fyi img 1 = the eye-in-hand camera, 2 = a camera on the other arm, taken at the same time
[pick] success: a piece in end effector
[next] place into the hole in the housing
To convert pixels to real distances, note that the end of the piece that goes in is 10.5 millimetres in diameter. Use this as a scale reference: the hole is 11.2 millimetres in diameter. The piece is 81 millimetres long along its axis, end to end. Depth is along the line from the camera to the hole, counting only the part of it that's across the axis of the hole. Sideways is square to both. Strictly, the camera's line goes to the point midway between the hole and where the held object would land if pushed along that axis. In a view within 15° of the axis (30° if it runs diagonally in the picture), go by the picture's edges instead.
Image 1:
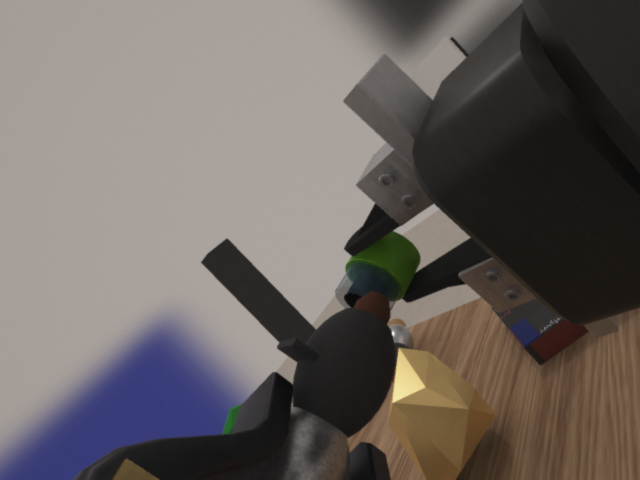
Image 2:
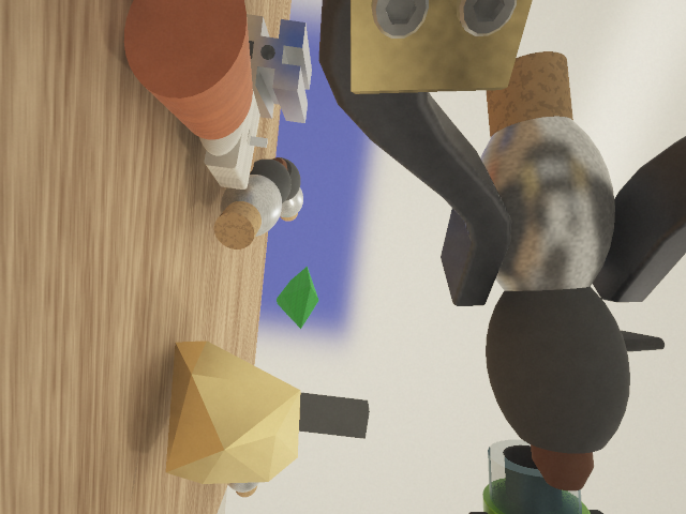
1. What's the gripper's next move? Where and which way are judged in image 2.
Tilt the piece's rear end 2 degrees to the right, pivoting on its tip. Shift the piece 6 mm to the left and 10 mm further from the camera. Then slide it straight in.

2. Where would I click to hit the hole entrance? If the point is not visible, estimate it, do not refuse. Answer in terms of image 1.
(360, 305)

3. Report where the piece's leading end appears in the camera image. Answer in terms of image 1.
(378, 298)

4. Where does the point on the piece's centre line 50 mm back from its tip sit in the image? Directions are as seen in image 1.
(294, 476)

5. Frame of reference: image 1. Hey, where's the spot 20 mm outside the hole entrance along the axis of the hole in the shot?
(330, 359)

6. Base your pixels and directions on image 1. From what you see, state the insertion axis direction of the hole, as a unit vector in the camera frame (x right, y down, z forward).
[0.49, -0.71, 0.50]

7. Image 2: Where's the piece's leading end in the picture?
(563, 481)

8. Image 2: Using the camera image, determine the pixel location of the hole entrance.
(531, 456)

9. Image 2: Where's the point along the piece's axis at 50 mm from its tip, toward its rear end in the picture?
(539, 225)

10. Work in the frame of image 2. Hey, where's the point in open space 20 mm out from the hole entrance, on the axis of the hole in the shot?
(527, 365)

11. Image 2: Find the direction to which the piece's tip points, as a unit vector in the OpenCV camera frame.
[0.07, 1.00, -0.05]

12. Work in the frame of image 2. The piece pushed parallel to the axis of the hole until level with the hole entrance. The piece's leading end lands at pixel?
(564, 483)

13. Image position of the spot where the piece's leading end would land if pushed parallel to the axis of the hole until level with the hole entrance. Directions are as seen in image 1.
(379, 297)

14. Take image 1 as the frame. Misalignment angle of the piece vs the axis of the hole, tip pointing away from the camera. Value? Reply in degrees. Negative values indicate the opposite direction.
-1
